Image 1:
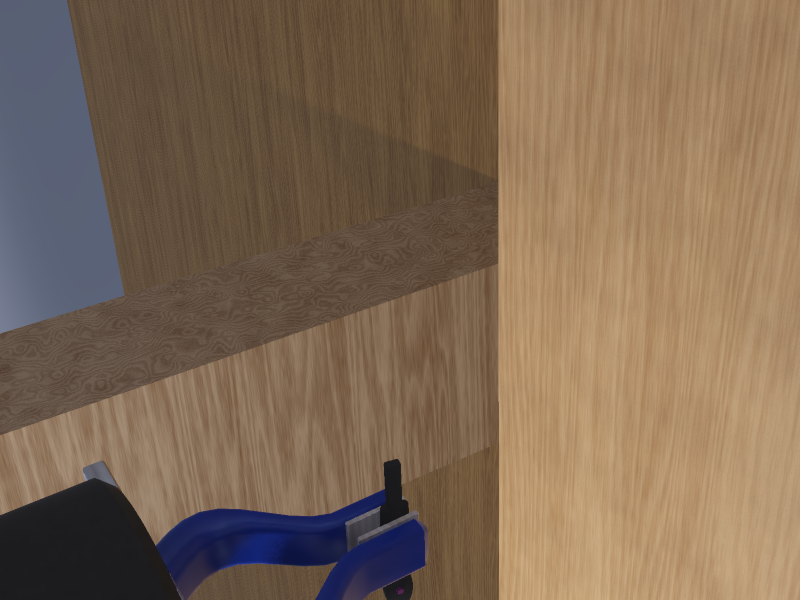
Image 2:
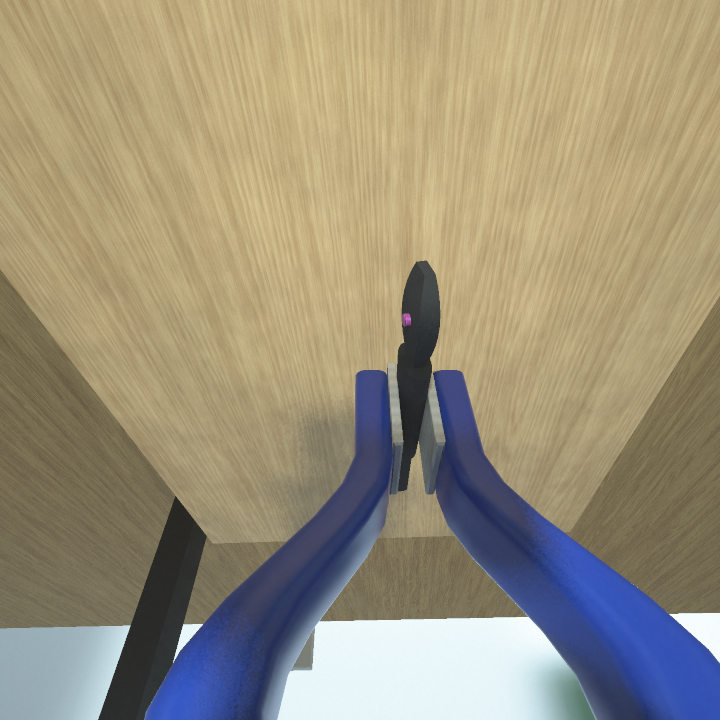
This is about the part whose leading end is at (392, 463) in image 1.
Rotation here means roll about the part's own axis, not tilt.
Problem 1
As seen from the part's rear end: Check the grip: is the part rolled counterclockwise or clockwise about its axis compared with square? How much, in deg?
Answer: 12° counterclockwise

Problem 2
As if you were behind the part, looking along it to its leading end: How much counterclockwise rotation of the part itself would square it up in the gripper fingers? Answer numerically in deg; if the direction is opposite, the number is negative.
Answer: -12

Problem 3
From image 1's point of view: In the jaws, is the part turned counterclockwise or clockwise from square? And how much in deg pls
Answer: 12° clockwise
